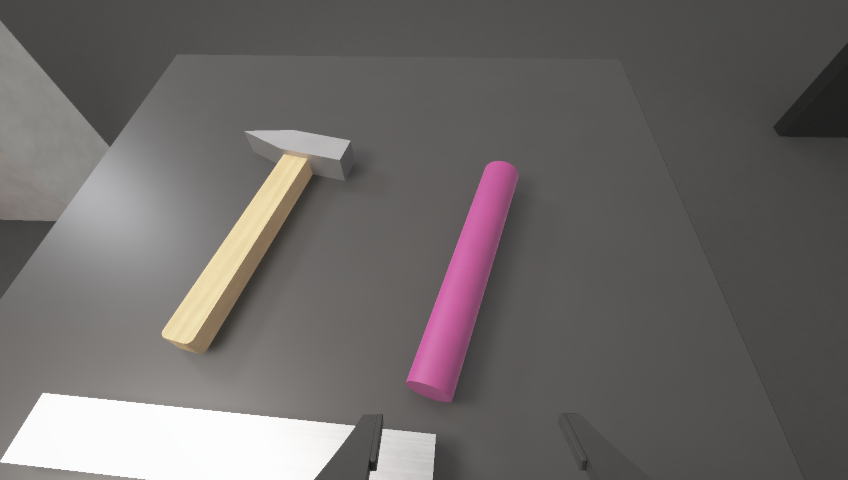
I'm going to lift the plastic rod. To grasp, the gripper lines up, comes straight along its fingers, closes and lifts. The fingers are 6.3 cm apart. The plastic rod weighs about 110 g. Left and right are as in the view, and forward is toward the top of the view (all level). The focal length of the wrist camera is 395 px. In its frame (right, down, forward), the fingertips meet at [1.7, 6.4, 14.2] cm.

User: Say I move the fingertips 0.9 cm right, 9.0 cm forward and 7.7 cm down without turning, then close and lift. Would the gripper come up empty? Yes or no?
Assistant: Yes

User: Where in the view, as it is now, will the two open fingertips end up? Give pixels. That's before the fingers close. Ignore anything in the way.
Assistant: [416, 293] and [513, 292]

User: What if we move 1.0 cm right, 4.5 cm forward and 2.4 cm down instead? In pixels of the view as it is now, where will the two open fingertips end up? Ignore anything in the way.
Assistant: [415, 327] and [548, 326]

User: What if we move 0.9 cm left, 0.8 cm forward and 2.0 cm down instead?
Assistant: [366, 408] and [519, 407]

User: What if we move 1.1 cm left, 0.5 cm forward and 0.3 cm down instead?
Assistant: [355, 406] and [524, 405]
